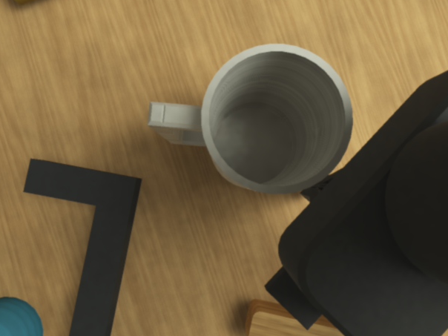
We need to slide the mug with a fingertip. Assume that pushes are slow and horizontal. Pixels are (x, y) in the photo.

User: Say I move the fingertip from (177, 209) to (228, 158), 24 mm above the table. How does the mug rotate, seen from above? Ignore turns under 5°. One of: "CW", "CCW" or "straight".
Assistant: straight
